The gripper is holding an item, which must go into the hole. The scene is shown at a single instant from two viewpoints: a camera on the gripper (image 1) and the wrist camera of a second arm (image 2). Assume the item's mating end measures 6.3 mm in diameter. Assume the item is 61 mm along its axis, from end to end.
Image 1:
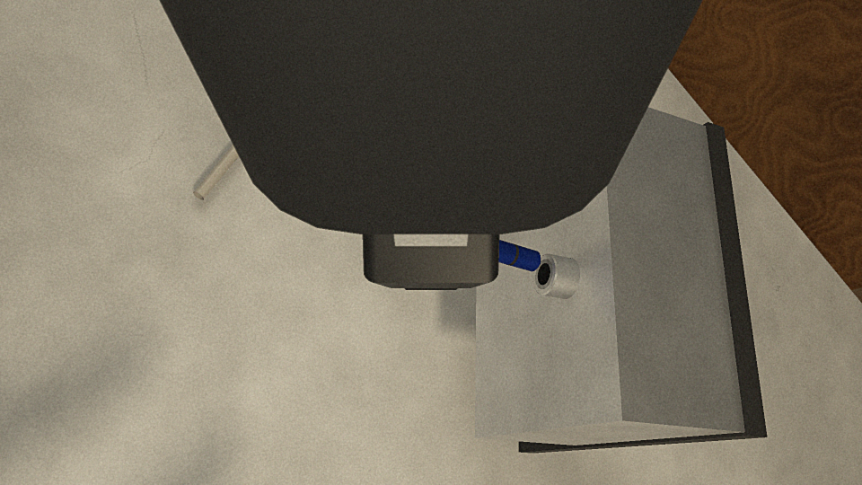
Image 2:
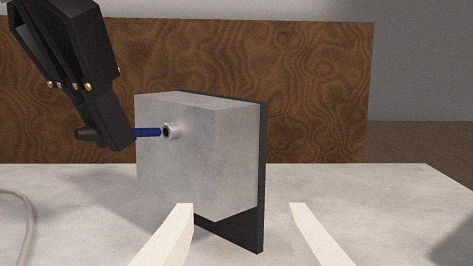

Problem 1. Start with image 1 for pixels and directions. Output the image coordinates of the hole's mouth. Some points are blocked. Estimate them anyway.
(543, 274)

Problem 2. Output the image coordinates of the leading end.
(536, 261)

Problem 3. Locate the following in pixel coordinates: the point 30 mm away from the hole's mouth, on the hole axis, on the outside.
(453, 256)

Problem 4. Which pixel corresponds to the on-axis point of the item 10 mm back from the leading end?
(509, 254)

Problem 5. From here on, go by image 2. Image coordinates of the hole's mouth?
(165, 132)

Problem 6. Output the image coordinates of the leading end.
(159, 131)

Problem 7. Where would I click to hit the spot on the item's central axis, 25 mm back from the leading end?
(128, 132)

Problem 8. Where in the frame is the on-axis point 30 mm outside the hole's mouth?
(128, 138)

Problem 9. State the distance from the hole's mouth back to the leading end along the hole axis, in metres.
0.0026

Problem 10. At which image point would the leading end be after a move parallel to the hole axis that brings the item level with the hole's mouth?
(162, 131)

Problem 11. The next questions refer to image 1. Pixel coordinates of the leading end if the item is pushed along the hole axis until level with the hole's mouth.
(543, 263)

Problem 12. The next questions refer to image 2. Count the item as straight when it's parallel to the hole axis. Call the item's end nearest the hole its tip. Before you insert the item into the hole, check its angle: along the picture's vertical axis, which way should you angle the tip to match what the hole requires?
Up

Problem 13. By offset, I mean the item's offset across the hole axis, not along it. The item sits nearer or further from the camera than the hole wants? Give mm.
Further, 3.3 mm.

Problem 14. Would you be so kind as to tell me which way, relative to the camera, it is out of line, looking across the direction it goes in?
Away from the camera
